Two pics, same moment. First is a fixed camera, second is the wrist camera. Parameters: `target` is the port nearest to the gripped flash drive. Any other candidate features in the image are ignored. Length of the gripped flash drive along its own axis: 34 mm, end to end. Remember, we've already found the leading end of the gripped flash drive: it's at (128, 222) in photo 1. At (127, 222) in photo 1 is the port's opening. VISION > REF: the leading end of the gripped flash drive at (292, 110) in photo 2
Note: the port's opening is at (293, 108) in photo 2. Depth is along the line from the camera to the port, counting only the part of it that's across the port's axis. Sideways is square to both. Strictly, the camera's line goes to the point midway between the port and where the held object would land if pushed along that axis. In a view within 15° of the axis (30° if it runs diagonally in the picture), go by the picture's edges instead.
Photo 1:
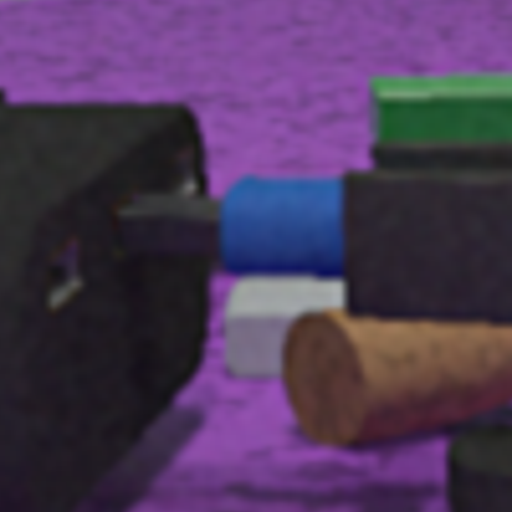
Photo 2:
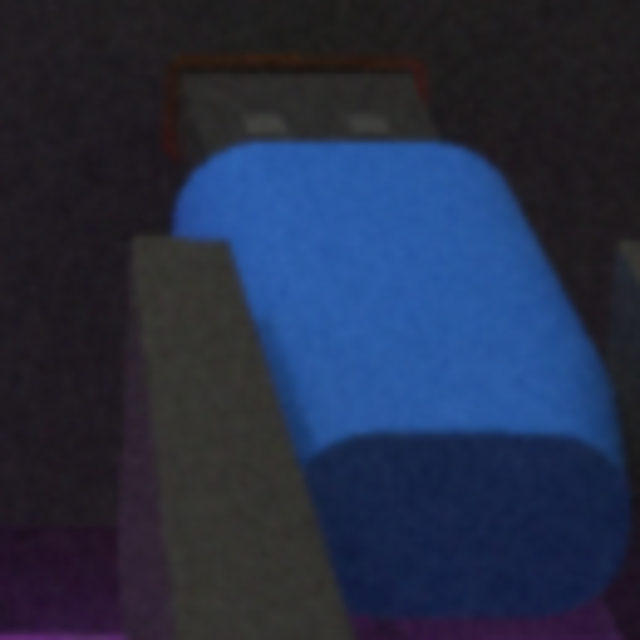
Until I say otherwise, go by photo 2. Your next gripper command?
It's lined up and straight, so push it straight in.
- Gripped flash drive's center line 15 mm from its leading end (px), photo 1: (260, 226)
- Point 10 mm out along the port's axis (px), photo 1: (214, 224)
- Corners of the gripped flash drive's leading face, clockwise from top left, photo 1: (116, 212), (139, 194), (140, 232), (117, 252)
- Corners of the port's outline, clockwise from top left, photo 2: (177, 65), (414, 67), (408, 151), (173, 149)
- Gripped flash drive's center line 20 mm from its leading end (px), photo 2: (378, 327)
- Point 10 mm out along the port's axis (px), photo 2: (333, 207)
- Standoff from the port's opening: 0.2 mm
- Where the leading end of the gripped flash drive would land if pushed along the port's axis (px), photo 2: (292, 108)
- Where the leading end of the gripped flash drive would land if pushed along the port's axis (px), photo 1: (127, 222)

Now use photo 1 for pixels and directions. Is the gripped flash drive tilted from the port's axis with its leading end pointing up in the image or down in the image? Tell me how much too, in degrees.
0°
